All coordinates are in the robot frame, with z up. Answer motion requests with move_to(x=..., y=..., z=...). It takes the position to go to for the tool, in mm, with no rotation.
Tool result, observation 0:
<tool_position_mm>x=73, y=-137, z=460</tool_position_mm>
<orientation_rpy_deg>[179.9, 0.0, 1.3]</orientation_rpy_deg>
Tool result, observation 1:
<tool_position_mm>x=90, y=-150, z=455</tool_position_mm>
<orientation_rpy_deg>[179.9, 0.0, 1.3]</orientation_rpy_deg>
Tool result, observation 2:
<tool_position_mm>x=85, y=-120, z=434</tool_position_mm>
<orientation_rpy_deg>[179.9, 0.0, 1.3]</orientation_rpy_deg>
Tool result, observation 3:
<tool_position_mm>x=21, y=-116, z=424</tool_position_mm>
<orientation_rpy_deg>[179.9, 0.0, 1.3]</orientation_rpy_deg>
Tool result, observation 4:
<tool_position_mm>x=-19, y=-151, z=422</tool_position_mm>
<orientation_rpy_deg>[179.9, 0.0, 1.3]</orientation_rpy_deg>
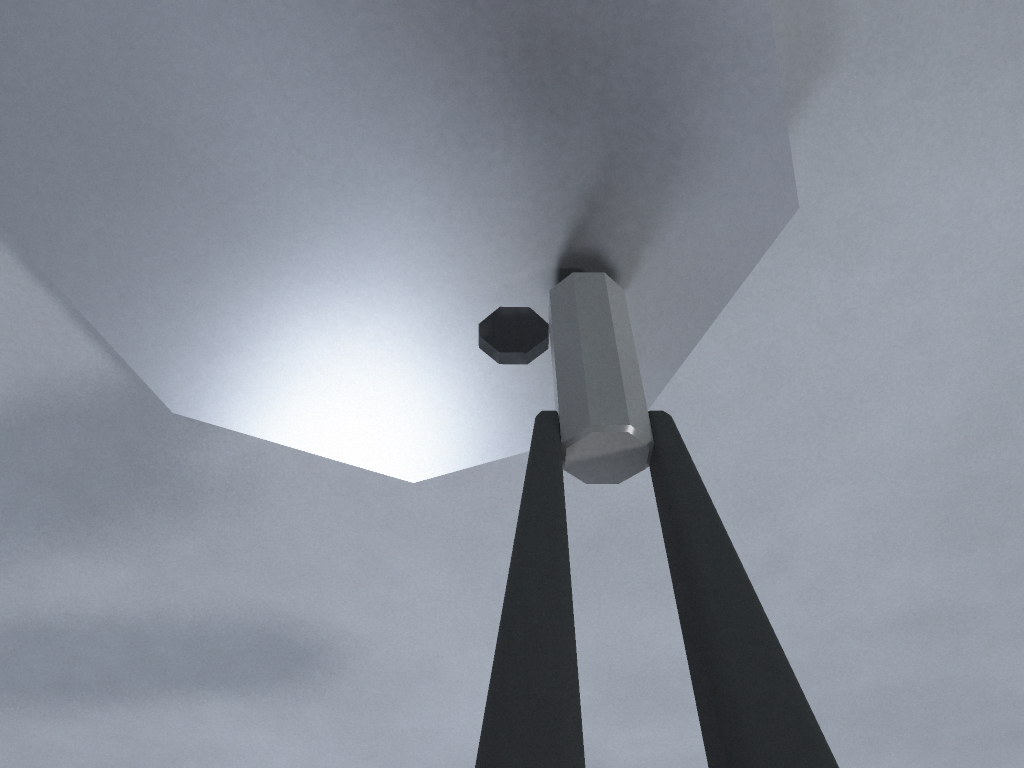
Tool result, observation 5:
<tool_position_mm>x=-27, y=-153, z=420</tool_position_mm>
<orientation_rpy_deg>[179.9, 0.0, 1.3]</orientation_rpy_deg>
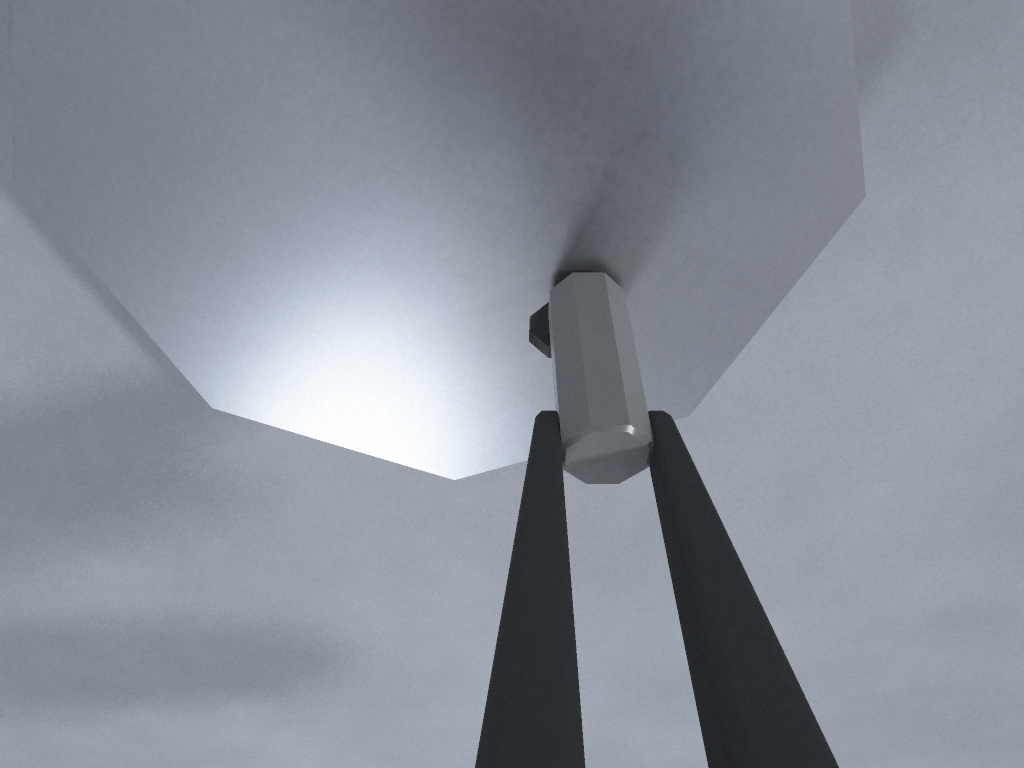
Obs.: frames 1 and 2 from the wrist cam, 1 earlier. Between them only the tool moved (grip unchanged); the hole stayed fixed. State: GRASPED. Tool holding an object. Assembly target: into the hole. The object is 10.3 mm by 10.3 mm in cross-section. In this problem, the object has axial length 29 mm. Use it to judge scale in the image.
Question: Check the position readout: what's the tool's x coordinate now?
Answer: -27 mm

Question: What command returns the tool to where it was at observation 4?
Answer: move_to(x=-19, y=-151, z=422)
